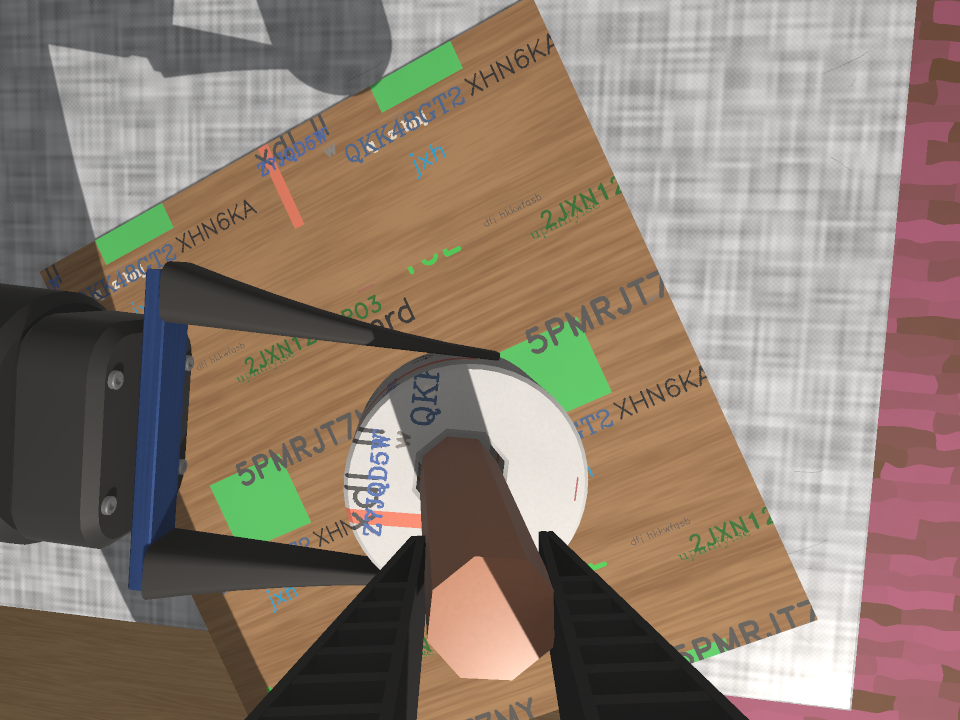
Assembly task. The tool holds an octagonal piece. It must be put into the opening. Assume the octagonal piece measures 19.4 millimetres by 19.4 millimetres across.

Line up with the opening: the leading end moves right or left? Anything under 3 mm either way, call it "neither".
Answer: neither

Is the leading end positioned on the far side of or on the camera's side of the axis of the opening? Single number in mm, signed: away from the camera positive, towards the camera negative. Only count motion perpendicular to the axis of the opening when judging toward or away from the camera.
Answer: -1

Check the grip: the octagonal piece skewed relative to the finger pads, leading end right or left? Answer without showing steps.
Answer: left

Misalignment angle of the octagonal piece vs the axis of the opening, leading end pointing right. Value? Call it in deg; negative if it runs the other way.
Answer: -0.1
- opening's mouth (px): (460, 475)
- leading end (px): (458, 474)
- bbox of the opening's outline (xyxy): [416, 432, 504, 518]
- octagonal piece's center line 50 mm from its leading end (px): (477, 552)
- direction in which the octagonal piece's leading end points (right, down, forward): [-0.10, -0.13, 0.99]
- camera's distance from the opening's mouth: 18.1 cm
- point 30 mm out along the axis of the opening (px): (470, 516)
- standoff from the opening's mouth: 0 mm
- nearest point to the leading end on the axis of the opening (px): (460, 476)
